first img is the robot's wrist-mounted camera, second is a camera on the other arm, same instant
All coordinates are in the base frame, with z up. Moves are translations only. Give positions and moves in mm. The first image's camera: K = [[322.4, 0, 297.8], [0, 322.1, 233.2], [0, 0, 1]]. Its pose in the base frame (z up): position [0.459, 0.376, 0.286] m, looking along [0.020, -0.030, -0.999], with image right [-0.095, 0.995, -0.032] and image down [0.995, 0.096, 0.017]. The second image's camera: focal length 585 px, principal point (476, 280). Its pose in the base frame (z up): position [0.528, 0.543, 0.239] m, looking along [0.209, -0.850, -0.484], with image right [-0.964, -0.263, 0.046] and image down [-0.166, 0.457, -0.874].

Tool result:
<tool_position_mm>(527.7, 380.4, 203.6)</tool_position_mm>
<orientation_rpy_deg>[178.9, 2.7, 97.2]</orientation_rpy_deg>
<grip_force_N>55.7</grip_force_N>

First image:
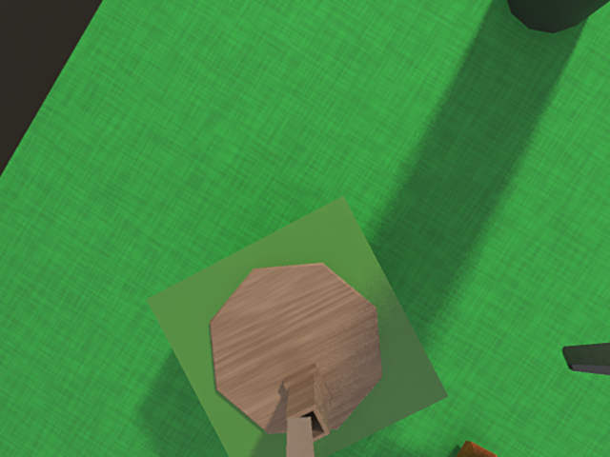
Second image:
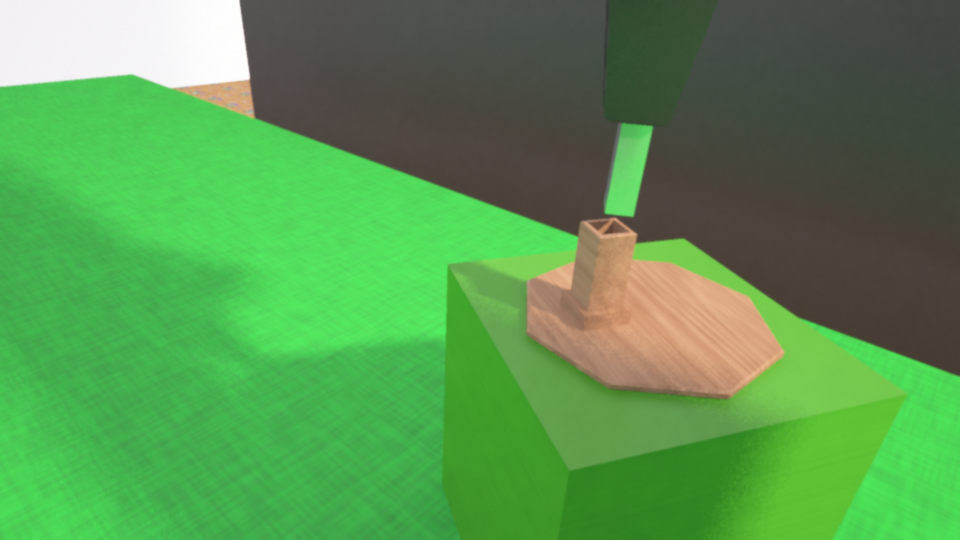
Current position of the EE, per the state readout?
(527.7, 380.4, 203.6)

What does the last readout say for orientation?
[178.9, 2.7, 97.2]

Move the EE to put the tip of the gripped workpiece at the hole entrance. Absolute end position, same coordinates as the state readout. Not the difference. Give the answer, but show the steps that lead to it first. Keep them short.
Now at (527.7, 380.4, 203.6)
Move by (1.9, 3.1, -4.7)
x: 527.7 + 1.9 = 529.6
y: 380.4 + 3.1 = 383.5
z: 203.6 - 4.7 = 198.9
So: (529.6, 383.5, 198.9)
